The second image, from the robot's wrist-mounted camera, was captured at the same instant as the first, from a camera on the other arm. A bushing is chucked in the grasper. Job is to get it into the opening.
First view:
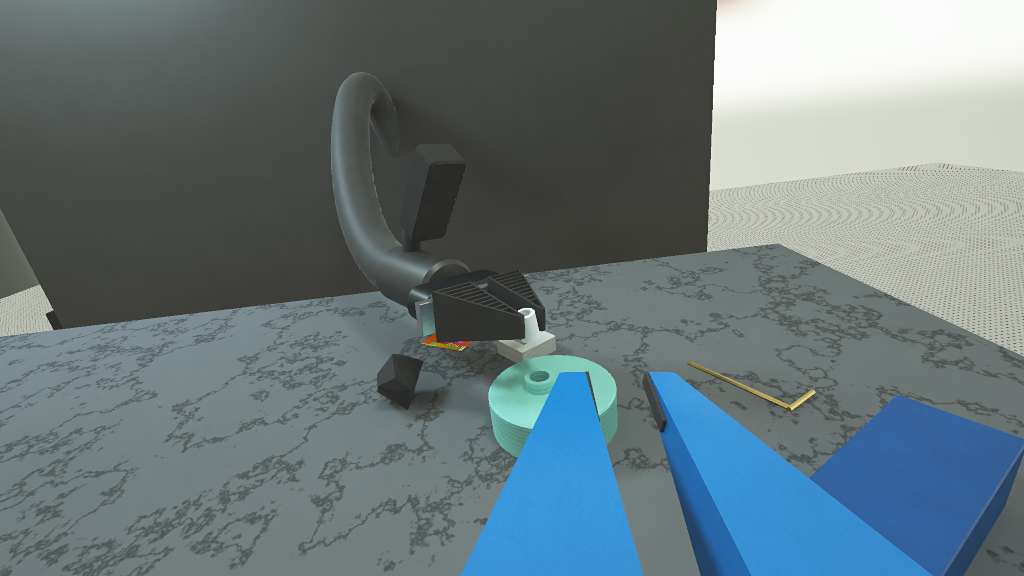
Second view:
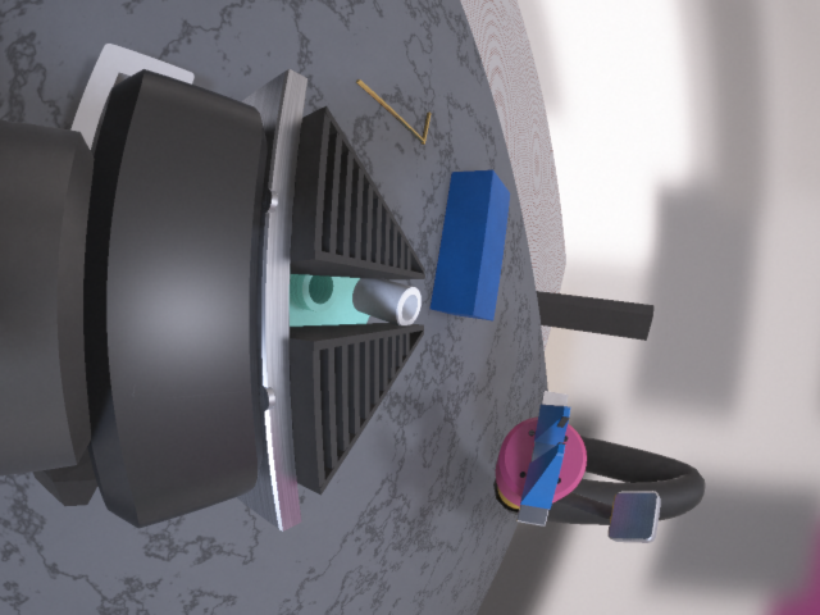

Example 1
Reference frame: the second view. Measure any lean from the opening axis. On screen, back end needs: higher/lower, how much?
Higher, 8°
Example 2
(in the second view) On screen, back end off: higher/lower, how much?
Lower, 8°
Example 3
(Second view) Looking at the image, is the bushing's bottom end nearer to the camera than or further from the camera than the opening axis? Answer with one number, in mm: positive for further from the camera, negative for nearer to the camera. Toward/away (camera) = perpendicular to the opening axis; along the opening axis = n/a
-4.6
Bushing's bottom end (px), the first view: [530, 337]
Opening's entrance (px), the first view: [539, 376]
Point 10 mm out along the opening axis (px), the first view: [537, 362]
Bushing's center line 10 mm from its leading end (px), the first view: [527, 323]
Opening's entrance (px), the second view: [321, 287]
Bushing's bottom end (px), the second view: [365, 293]
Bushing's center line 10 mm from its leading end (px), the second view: [390, 301]
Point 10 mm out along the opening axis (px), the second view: [340, 289]
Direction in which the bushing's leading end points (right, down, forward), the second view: [-0.81, -0.26, 0.52]
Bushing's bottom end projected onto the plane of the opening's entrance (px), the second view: [312, 286]
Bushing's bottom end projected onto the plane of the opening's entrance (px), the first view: [534, 373]
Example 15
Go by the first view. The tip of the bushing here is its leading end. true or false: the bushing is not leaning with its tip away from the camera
false
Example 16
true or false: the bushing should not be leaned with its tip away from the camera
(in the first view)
true
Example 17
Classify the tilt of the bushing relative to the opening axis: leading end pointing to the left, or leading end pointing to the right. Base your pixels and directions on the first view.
Right
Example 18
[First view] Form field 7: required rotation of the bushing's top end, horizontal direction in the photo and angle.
Right, 6°
